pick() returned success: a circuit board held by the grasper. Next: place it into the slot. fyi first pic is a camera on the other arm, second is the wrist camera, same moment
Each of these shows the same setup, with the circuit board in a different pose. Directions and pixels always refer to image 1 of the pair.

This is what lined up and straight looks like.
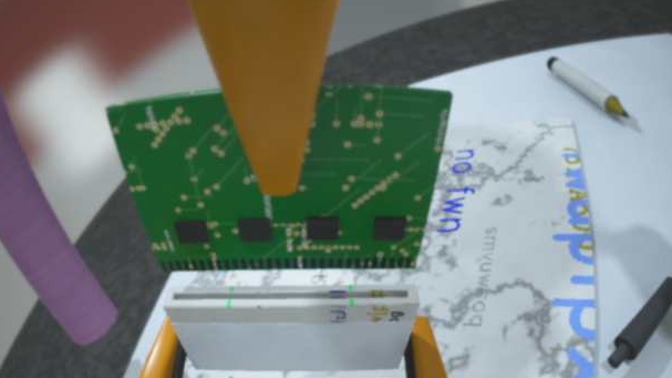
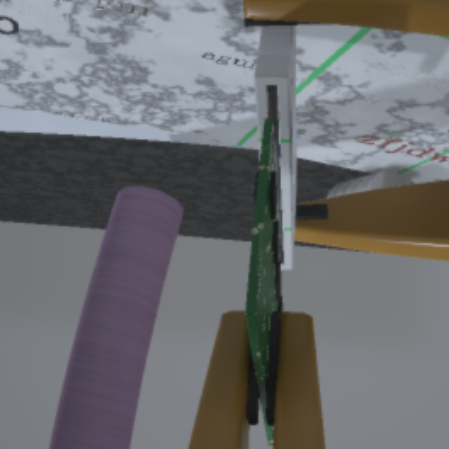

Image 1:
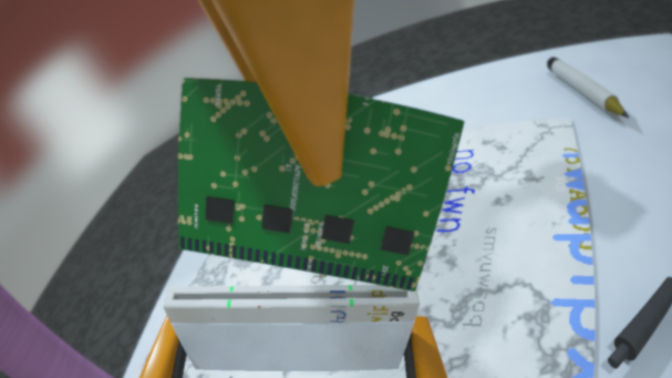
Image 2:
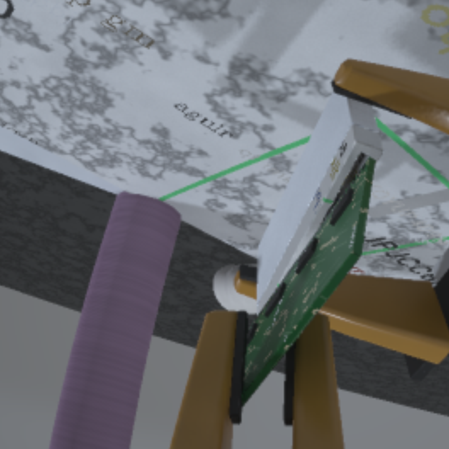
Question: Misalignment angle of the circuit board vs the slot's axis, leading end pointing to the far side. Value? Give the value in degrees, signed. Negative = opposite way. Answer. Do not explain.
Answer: -15.0

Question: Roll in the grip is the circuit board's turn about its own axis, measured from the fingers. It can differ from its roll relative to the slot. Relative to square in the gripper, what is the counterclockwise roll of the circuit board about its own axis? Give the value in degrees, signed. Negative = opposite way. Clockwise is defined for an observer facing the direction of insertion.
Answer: -30.0
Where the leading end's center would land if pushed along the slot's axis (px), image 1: (296, 284)
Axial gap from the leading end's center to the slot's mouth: 5.8 mm

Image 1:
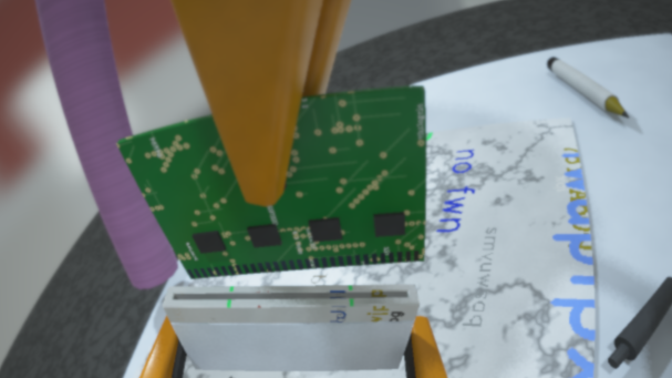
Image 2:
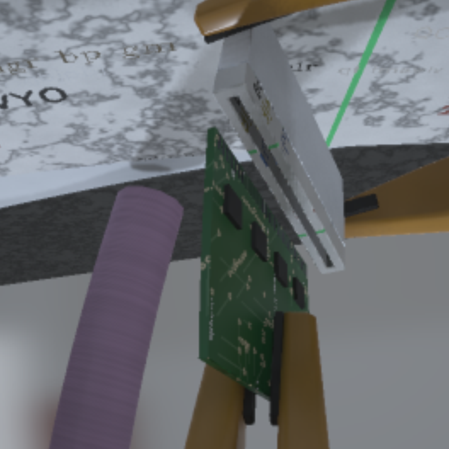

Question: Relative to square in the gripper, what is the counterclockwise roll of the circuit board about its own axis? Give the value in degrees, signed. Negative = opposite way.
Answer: +15.7
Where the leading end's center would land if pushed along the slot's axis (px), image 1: (301, 282)
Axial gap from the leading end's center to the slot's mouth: 5.2 mm

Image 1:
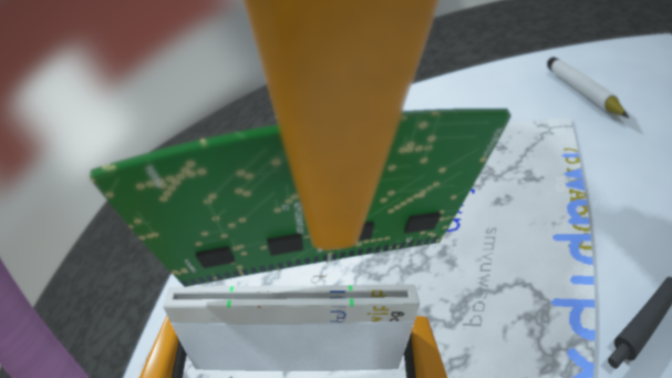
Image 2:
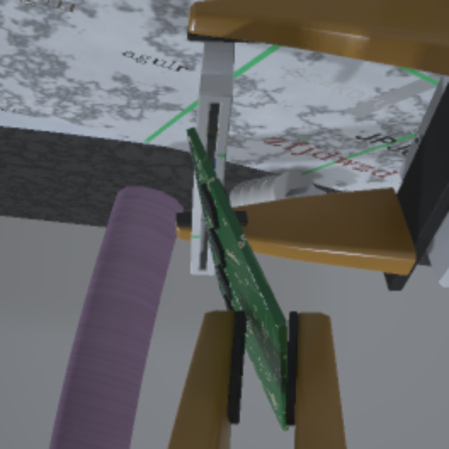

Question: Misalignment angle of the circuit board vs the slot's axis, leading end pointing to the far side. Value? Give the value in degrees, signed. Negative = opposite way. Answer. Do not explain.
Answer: +20.8

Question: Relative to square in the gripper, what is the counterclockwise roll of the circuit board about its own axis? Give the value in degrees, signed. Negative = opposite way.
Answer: -1.2
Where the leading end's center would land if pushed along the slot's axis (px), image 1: (314, 295)
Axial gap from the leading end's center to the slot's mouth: 12.2 mm

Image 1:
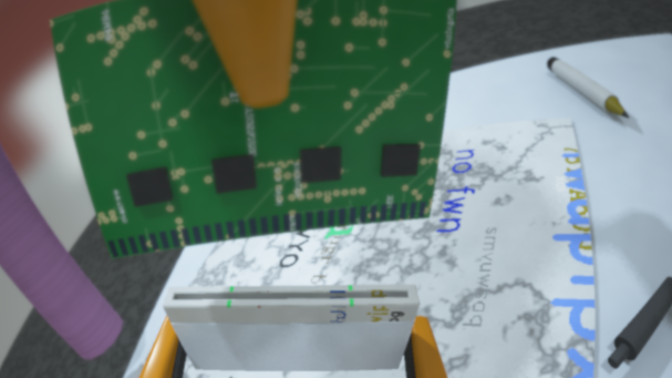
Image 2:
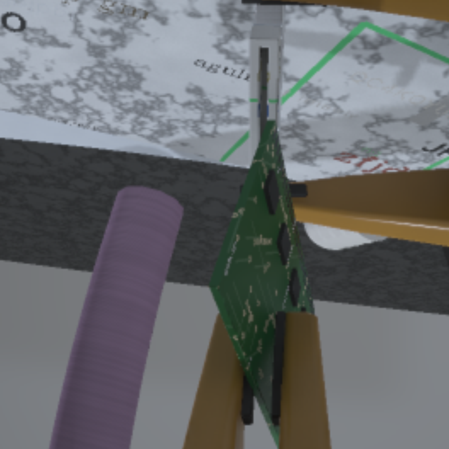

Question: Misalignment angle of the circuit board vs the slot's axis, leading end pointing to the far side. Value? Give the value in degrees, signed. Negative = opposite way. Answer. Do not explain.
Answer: -8.1

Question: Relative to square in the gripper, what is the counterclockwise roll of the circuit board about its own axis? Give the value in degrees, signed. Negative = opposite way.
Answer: +8.5
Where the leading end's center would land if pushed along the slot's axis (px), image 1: (284, 325)
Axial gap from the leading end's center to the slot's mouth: 28.5 mm

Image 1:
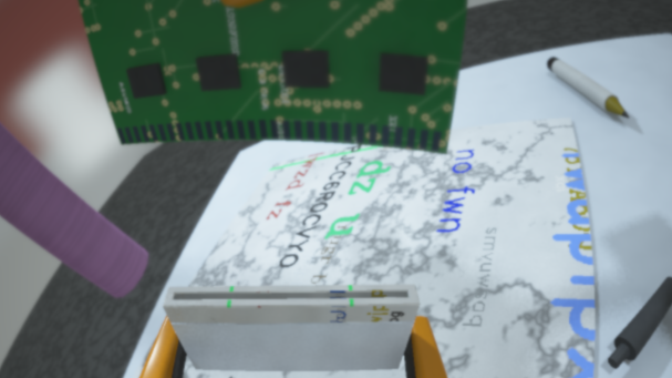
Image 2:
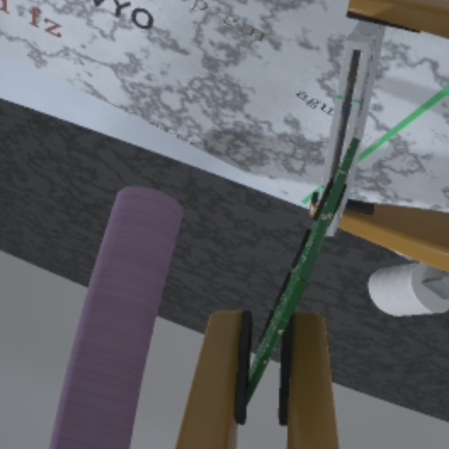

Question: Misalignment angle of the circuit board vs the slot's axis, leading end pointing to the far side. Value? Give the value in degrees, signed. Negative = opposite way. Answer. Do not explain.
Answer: +0.2

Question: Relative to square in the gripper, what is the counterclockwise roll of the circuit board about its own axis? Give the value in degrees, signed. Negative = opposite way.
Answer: -18.1
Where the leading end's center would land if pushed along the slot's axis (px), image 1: (281, 302)
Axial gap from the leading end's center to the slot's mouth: 43.9 mm
